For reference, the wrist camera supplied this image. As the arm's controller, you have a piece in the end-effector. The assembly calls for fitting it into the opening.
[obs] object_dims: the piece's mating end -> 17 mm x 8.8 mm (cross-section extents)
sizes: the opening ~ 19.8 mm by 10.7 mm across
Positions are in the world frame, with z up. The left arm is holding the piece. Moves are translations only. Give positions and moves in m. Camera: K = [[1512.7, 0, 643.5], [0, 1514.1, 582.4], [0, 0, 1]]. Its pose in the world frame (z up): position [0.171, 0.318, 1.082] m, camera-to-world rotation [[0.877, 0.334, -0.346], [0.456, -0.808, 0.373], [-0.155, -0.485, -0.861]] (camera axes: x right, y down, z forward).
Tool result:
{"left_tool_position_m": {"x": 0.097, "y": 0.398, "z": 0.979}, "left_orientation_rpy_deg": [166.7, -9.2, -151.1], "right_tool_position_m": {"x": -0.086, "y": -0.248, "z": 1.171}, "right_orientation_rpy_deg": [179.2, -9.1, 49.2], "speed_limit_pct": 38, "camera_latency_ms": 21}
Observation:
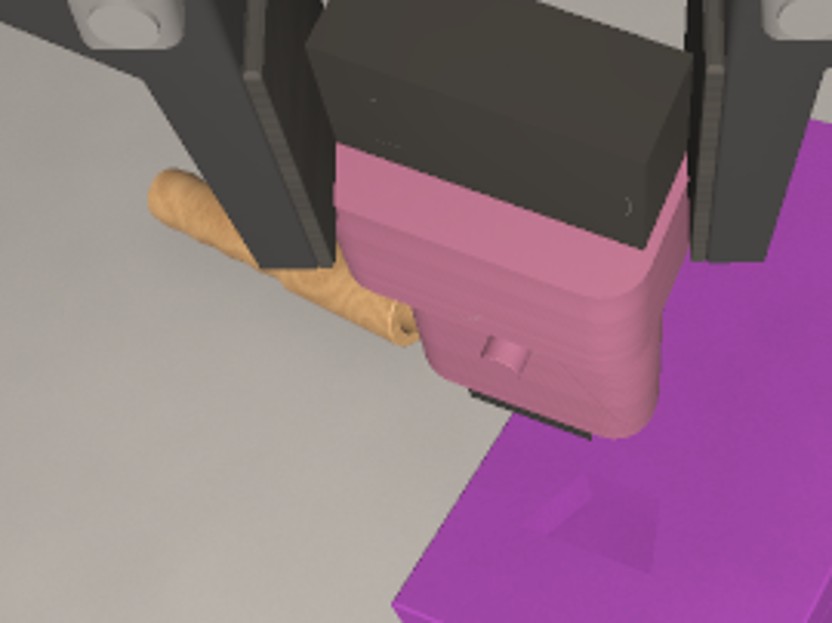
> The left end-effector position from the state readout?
{"x": 0.097, "y": 0.398, "z": 0.979}

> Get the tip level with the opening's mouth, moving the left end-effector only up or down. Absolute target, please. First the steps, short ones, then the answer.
Now at {"x": 0.097, "y": 0.398, "z": 0.979}
Move by {"x": 0.000, "y": 0.000, "z": -0.010}
x: 0.097 + 0.000 = 0.097
y: 0.398 + 0.000 = 0.398
z: 0.979 - 0.010 = 0.969
Answer: {"x": 0.097, "y": 0.398, "z": 0.969}

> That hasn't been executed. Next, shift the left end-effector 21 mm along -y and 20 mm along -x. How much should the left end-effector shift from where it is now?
{"x": -0.020, "y": -0.021, "z": 0.000}
